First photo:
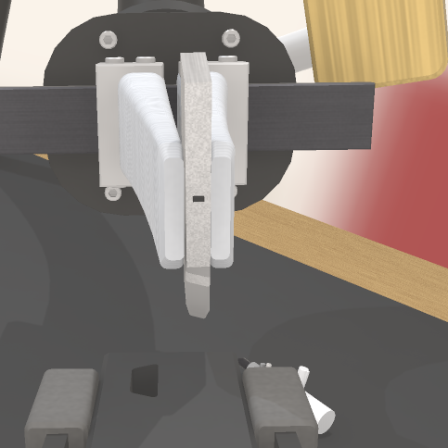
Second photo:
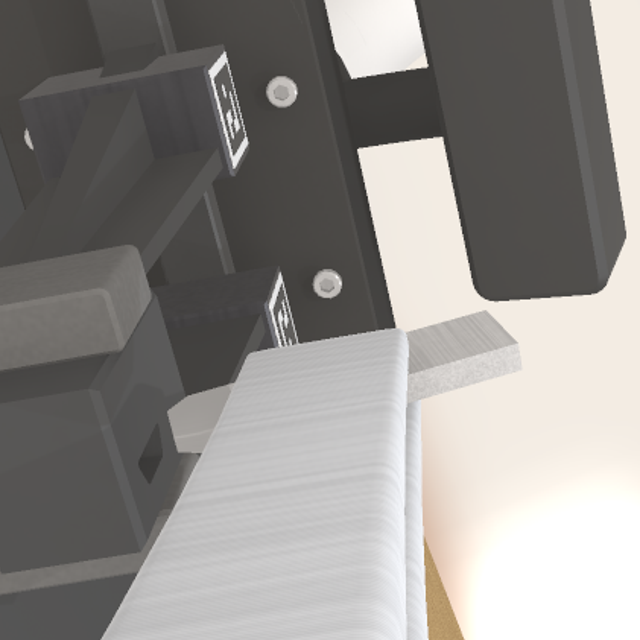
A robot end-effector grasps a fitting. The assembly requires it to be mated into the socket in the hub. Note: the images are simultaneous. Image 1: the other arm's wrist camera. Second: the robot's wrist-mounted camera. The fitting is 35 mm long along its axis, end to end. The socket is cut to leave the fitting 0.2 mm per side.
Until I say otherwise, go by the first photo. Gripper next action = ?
Swing the fitting's rear end 17.9° away from the viewer, pivoting on its leading end. Move the fitting 7 mm to the left and 11 mm toward the viewer. Then push it straight in.
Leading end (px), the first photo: (196, 304)
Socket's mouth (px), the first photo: (144, 379)
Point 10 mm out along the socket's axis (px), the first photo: (142, 309)
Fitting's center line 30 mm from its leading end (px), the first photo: (195, 109)
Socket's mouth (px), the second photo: (152, 455)
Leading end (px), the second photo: (172, 433)
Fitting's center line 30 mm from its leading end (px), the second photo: (455, 352)
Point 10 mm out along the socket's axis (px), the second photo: (240, 441)
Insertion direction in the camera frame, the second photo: [-0.98, 0.17, 0.08]
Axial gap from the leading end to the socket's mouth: 7 mm
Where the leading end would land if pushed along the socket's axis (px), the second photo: (109, 443)
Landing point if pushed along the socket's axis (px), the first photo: (196, 346)
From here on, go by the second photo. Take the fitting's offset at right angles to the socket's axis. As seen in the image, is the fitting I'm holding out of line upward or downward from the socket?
upward
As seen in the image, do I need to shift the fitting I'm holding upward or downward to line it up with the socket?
downward
